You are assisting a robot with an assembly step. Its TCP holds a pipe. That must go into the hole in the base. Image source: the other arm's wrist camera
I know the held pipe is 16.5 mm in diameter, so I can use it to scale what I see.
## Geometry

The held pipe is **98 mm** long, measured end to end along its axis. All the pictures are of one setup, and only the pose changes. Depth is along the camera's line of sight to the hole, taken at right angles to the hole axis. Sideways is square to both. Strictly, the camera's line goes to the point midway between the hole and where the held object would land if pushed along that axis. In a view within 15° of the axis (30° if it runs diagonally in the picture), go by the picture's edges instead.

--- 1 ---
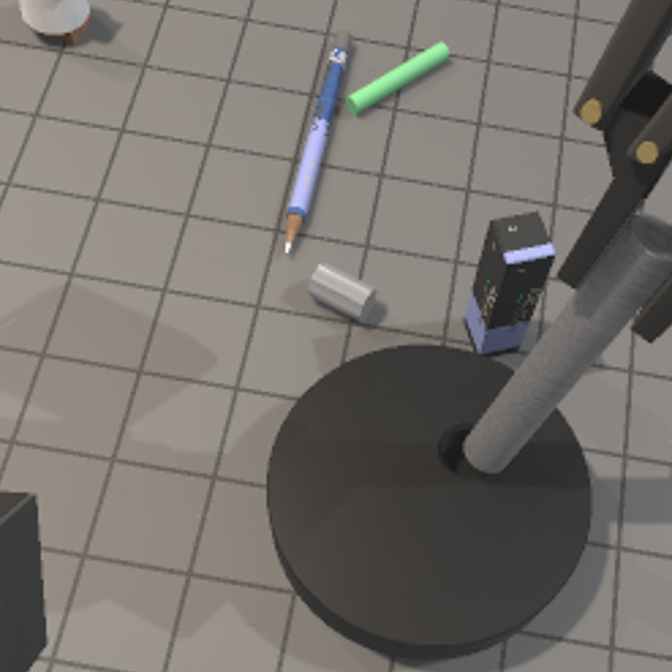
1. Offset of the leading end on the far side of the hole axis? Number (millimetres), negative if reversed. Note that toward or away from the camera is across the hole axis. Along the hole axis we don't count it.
-2
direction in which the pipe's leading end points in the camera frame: [-0.34, 0.48, 0.81]

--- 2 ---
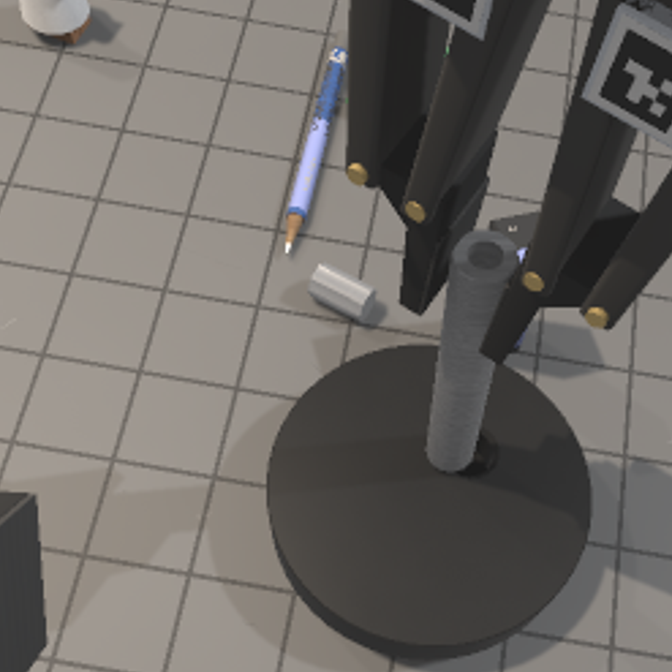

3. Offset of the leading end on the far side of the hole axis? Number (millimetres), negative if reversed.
-3
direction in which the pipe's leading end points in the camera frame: [-0.01, 0.40, 0.92]

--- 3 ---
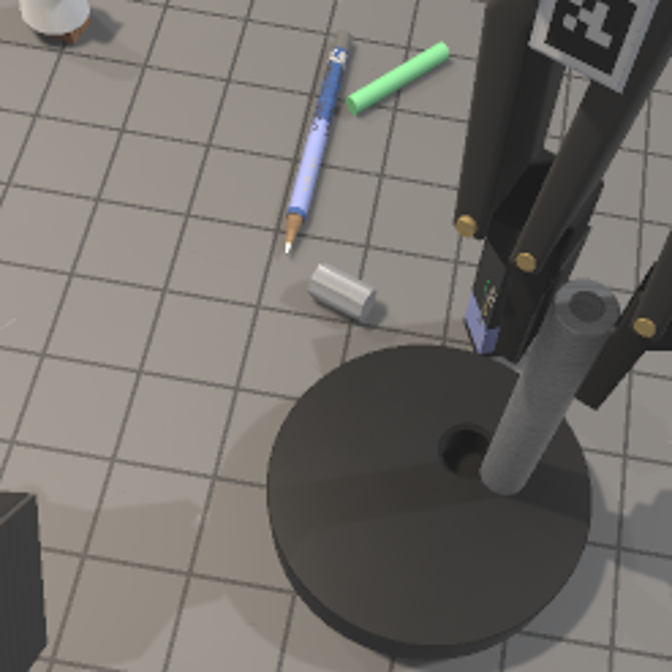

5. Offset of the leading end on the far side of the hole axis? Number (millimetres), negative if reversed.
-3
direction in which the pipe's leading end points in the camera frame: [-0.07, 0.35, 0.94]

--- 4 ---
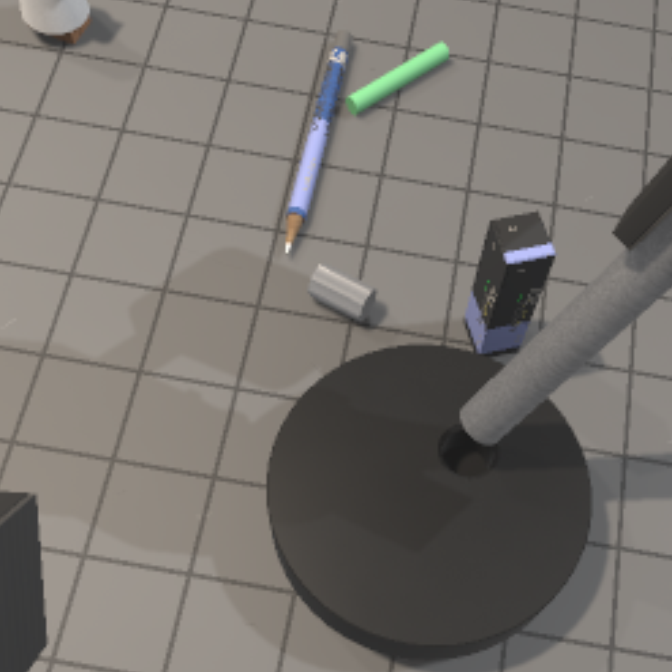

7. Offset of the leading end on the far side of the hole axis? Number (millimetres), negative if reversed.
4
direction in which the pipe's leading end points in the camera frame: [-0.53, 0.48, 0.70]

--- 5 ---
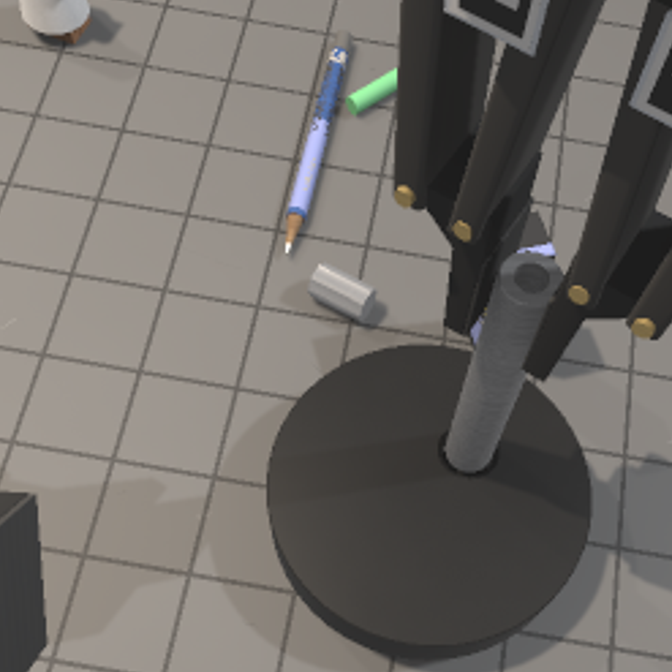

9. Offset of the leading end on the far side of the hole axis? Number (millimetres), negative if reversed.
0
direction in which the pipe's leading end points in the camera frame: [-0.06, 0.34, 0.94]

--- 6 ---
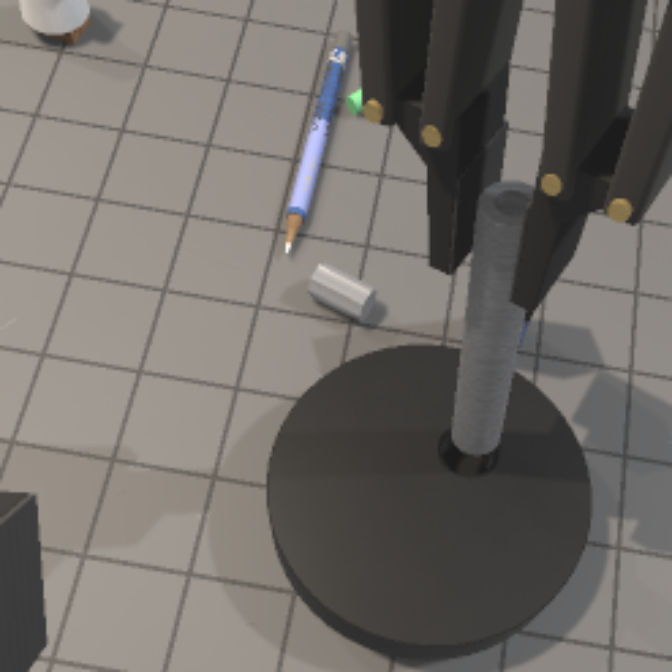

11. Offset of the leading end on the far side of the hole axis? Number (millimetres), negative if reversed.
2
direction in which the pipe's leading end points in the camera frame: [0.01, 0.47, 0.88]

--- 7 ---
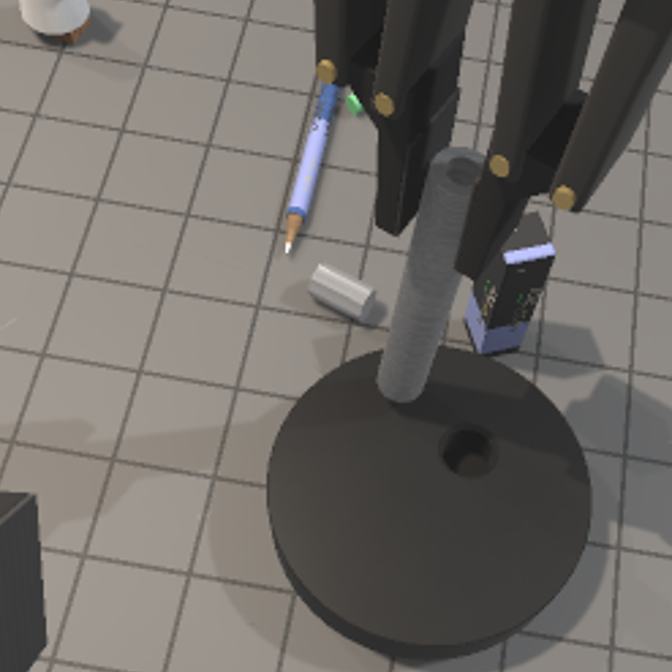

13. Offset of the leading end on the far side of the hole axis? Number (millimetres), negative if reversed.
15
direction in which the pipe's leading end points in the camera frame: [-0.13, 0.36, 0.92]
